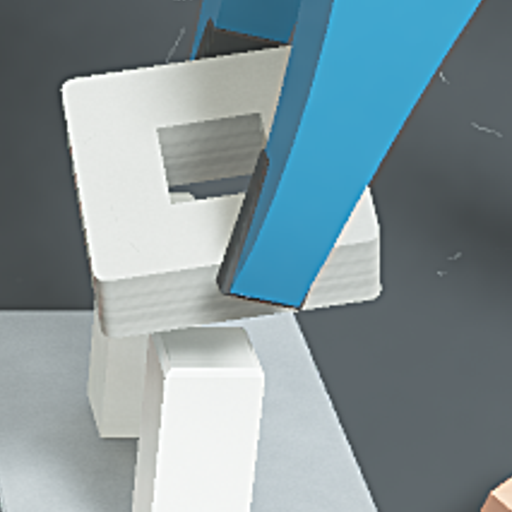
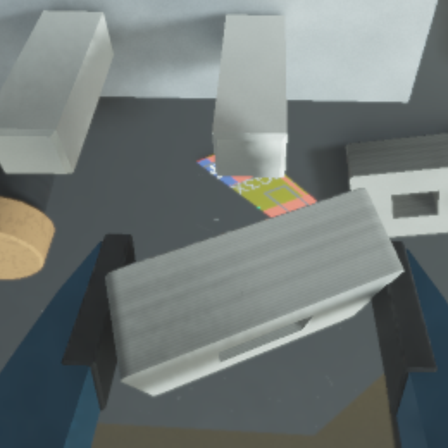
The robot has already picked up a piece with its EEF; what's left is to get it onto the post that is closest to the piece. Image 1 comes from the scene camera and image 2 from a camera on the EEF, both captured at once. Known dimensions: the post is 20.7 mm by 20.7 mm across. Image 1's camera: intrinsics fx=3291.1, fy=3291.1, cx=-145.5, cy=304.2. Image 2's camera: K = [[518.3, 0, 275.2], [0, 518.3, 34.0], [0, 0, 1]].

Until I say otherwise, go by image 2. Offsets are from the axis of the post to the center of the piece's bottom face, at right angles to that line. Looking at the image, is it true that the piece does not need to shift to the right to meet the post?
No
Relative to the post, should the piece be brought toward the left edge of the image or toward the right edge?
It should be brought toward the right edge.
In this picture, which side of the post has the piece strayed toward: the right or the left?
It has strayed toward the left.
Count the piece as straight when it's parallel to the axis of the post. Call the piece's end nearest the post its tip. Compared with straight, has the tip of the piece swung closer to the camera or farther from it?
closer
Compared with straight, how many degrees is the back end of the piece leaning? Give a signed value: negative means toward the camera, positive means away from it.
+12°
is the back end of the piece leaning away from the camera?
yes
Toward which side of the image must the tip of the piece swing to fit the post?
Right
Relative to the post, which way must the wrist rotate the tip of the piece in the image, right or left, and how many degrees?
Right, 20 degrees
